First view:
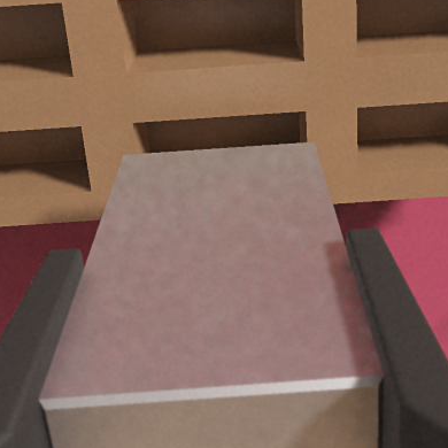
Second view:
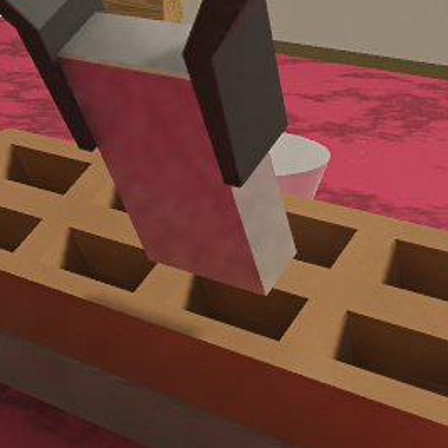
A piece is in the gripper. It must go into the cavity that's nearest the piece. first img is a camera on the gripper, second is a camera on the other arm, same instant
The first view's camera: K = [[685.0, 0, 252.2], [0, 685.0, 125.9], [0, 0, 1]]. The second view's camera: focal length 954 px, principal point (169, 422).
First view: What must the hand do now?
It's lined up and straight, so guide it straight in.

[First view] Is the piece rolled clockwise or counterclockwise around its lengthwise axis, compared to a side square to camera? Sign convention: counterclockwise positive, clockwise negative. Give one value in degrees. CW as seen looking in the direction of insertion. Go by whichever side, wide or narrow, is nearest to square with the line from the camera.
5

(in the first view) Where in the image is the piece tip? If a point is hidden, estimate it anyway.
(222, 181)

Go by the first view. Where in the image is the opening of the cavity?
(222, 150)

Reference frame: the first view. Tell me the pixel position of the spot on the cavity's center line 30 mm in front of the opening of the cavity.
(219, 222)

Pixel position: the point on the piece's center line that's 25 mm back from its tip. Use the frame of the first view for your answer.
(220, 258)

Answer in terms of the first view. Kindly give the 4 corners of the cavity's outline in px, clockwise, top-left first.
(132, 122), (306, 111), (308, 176), (141, 188)

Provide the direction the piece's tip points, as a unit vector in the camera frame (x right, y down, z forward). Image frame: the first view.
[-0.03, -0.37, 0.93]

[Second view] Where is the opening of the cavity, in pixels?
(234, 301)

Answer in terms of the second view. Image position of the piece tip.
(221, 258)

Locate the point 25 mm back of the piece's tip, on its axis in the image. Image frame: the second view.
(191, 178)

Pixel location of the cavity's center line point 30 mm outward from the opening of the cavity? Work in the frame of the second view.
(204, 210)

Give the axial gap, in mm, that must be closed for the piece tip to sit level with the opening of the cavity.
14.9 mm

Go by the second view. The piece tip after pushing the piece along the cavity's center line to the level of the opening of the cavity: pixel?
(235, 301)

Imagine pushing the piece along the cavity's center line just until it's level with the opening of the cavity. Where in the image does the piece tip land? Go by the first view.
(222, 149)

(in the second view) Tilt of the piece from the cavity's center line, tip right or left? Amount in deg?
1° right

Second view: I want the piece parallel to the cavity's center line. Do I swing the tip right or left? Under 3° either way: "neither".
neither

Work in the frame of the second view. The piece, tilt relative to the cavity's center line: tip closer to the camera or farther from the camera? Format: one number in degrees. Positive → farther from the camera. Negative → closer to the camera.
1
